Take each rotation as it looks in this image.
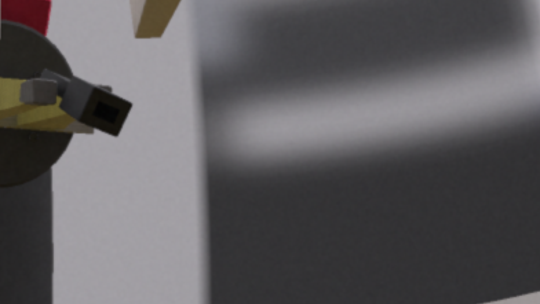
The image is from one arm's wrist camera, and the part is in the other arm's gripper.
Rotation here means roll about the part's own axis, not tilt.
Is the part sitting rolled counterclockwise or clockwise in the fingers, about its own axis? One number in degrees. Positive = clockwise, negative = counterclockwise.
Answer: 16.9
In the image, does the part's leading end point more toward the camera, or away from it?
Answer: toward
